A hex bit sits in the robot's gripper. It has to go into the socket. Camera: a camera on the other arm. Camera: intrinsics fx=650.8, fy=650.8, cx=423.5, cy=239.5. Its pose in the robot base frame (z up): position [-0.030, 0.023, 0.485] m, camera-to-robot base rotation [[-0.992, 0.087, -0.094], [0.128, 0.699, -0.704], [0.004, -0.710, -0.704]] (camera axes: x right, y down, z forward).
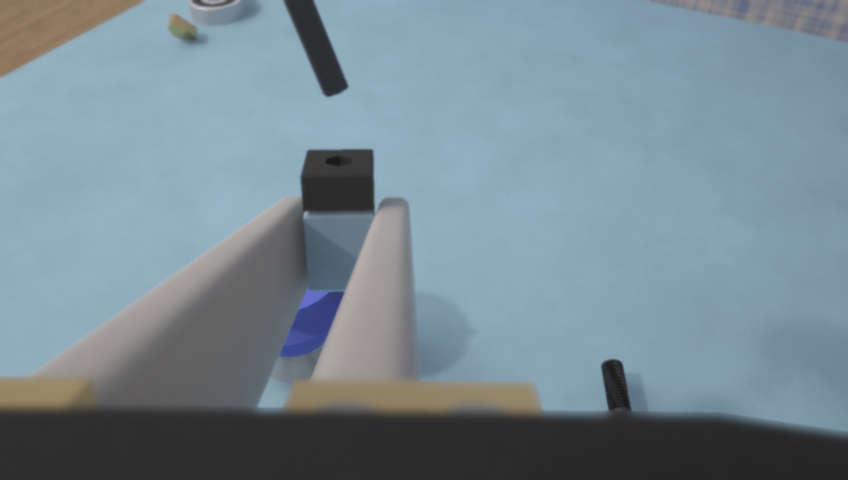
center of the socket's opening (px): (338, 160)
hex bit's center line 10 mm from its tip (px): (312, 34)
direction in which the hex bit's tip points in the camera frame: [0.33, 0.83, 0.46]
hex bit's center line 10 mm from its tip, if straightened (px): (333, 30)
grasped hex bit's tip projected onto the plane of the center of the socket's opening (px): (339, 160)
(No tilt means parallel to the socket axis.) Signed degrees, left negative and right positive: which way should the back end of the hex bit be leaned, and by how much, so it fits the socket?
+20°
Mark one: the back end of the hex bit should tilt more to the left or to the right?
right
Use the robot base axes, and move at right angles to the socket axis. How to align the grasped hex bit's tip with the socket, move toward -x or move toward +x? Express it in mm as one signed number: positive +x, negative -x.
0
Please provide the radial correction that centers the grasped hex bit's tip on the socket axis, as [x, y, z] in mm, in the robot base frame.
[0.2, 0.1, 0.0]
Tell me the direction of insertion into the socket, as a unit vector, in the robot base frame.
[0.05, 0.29, -0.95]
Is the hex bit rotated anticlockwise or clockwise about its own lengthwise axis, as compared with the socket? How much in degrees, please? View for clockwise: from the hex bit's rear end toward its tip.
18 degrees anticlockwise
